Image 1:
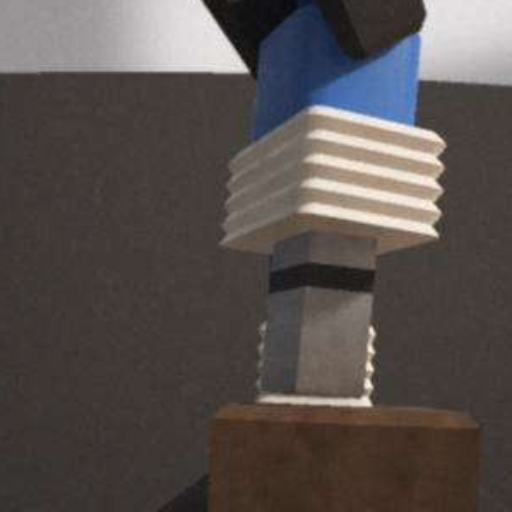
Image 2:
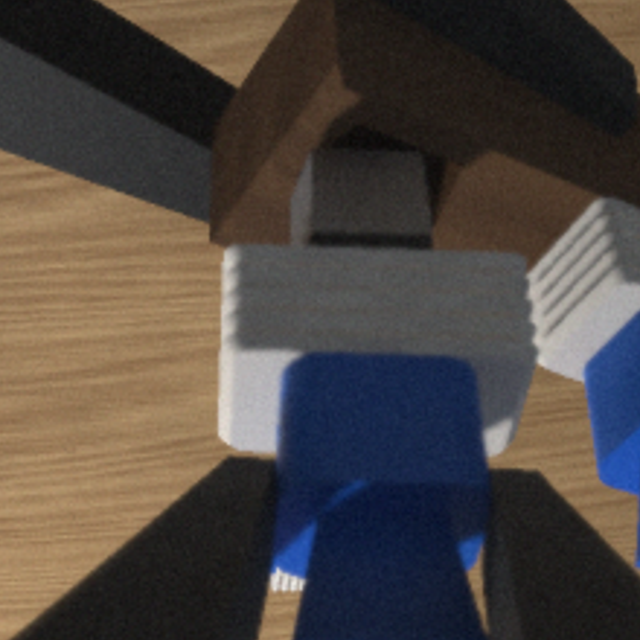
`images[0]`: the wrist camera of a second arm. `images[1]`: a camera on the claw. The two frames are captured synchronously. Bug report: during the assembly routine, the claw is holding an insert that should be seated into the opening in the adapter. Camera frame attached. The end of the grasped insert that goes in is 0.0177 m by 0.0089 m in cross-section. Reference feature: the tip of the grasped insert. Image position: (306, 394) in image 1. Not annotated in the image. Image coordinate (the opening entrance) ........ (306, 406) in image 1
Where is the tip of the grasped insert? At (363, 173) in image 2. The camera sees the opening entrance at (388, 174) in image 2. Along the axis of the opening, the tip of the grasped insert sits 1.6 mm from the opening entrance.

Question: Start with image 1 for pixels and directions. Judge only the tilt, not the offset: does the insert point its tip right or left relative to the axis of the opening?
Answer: Left

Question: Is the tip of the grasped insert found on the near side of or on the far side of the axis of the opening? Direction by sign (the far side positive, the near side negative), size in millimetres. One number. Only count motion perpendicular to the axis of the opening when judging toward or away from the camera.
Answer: -3.7

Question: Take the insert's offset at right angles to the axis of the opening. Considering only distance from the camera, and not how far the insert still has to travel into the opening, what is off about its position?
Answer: It is too close to the camera

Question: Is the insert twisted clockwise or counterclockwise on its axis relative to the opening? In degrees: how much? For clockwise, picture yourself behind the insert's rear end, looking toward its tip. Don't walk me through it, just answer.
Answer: 25° counterclockwise

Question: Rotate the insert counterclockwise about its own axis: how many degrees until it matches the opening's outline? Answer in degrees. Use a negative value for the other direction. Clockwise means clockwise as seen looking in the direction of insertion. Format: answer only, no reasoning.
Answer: -25

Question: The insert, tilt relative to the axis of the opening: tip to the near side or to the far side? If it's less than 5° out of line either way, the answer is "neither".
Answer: neither
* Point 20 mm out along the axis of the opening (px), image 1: (312, 267)
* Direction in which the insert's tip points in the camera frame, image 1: [-0.09, 0.99, -0.10]
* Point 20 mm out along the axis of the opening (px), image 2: (398, 290)
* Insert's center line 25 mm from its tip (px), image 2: (371, 330)
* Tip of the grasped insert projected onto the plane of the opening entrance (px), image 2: (362, 165)
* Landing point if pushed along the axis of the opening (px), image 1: (306, 406)

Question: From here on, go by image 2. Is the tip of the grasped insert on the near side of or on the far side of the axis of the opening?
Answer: Near side

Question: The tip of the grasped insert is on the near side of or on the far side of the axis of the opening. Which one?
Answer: Near side

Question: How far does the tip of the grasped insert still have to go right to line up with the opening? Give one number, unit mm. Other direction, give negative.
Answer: 3.1
